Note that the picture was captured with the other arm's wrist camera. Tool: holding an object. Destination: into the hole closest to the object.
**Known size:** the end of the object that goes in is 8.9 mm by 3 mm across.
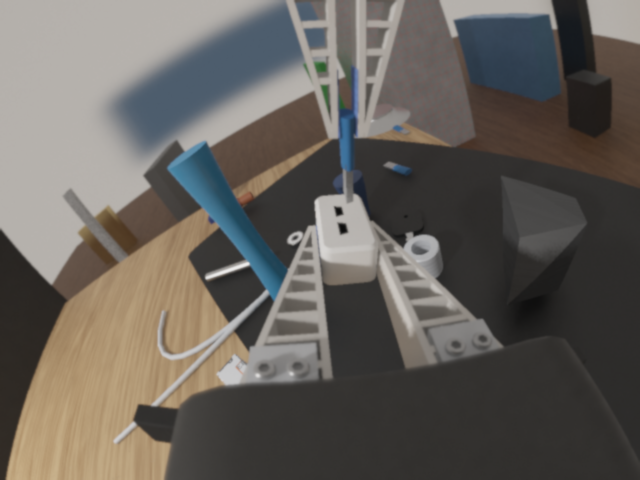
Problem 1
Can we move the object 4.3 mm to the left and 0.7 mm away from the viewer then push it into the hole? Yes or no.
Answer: No. Swing the object's rear end 10 degrees away from the viewer, pivoting on its tip. Then make that move, and push it straight in.
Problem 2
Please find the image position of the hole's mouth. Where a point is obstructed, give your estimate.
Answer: (338, 211)
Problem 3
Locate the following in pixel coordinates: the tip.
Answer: (348, 197)
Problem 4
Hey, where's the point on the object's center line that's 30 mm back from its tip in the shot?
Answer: (346, 133)
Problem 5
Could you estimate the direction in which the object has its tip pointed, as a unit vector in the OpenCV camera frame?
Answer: [0.08, 0.71, 0.70]
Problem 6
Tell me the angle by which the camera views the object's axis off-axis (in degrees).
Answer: 53 degrees
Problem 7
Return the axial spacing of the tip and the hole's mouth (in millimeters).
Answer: 6.9 mm
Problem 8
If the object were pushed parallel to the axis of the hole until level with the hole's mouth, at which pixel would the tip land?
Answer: (348, 211)
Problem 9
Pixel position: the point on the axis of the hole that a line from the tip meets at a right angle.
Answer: (338, 197)
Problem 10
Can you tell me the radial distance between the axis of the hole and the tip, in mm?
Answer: 4.4 mm
